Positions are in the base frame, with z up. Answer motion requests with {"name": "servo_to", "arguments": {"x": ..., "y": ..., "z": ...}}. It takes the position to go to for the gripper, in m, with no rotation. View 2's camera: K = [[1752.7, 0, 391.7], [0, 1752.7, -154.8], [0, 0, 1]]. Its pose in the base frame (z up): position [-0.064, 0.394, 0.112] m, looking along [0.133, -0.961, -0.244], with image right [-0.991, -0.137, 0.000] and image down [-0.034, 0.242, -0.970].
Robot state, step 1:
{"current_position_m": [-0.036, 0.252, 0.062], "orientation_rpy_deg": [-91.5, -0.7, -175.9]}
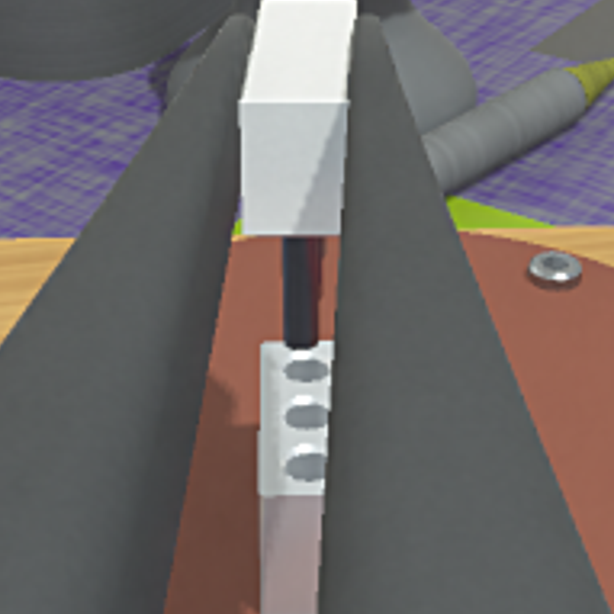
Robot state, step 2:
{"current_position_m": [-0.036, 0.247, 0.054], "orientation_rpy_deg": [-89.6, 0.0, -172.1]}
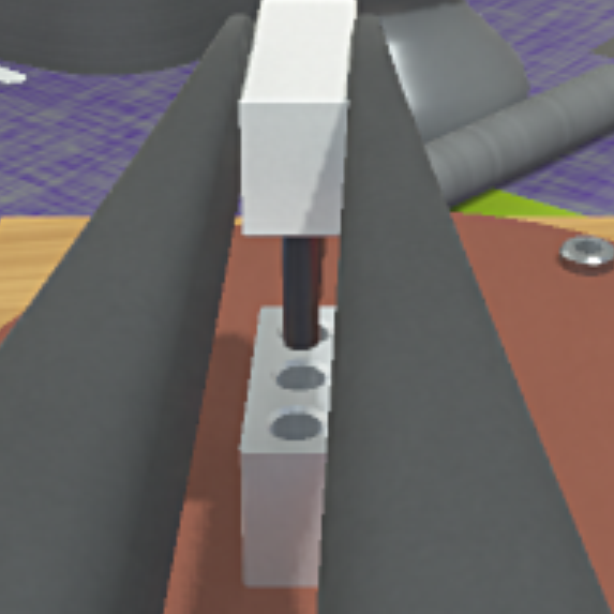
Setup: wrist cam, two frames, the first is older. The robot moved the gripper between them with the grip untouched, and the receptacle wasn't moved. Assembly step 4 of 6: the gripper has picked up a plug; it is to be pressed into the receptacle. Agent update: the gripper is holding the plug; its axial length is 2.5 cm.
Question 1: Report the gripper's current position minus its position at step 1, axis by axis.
[0.000, -0.005, -0.008]

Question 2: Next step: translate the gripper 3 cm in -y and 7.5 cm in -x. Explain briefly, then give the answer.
Now at [-0.036, 0.247, 0.054]
Move by [-0.075, -0.030, 0.000]
x: -0.036 - 0.075 = -0.111
y: 0.247 - 0.030 = 0.217
z: 0.054 + 0.000 = 0.054
Final answer: {"name": "servo_to", "arguments": {"x": -0.111, "y": 0.217, "z": 0.054}}

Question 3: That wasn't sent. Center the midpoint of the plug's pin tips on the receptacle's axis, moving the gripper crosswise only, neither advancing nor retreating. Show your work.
Now at [-0.036, 0.247, 0.054]
Move by [0.001, 0.000, 0.000]
x: -0.036 + 0.001 = -0.035
y: 0.247 + 0.000 = 0.247
z: 0.054 + 0.000 = 0.054
Final answer: {"name": "servo_to", "arguments": {"x": -0.035, "y": 0.247, "z": 0.054}}
